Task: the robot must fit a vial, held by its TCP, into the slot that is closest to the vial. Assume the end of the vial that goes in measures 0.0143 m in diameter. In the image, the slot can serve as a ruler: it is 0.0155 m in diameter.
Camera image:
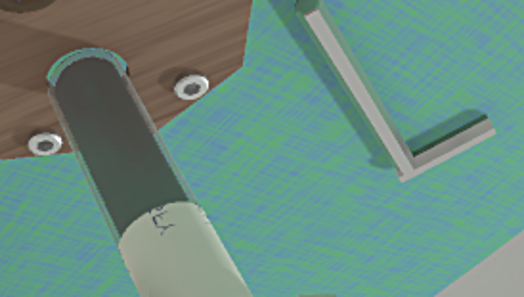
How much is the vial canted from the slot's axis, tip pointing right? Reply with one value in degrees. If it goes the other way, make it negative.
-12.5
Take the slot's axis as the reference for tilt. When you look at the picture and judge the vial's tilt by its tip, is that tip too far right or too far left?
The tip is too far left.
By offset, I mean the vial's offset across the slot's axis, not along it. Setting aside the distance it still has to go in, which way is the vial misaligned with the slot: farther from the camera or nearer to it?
Nearer
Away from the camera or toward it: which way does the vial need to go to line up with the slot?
away
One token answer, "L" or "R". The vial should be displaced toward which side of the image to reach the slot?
R
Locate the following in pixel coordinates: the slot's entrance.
(88, 79)
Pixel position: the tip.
(83, 77)
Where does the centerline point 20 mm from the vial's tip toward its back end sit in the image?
(122, 156)
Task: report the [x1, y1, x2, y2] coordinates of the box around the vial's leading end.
[49, 49, 116, 103]
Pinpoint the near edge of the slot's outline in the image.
(83, 49)
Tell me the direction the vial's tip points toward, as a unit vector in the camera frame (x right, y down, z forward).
[-0.45, -0.63, 0.63]
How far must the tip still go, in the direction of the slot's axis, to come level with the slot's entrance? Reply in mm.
2 mm
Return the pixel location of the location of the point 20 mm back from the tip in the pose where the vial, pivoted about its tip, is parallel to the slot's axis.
(97, 163)
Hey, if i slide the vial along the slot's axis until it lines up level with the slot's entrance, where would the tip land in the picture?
(82, 71)
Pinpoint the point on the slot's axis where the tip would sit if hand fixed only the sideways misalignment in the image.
(89, 85)
